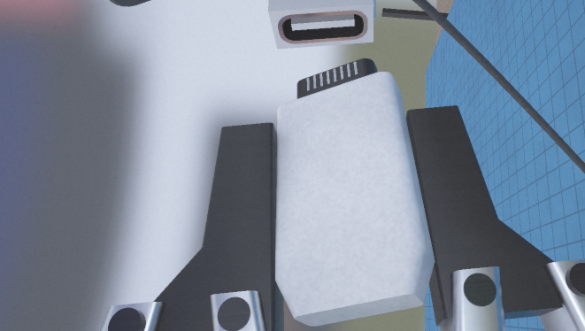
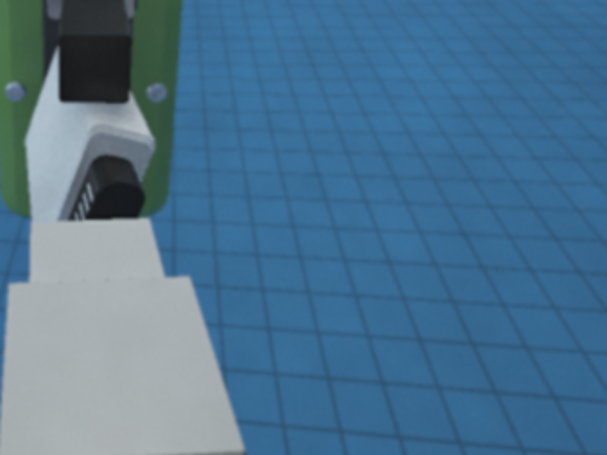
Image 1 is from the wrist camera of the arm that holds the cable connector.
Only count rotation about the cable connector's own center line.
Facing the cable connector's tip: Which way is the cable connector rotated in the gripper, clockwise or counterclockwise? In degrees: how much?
19° clockwise

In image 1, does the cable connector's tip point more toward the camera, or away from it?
away

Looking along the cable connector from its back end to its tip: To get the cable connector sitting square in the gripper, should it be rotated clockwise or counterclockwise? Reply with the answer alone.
clockwise
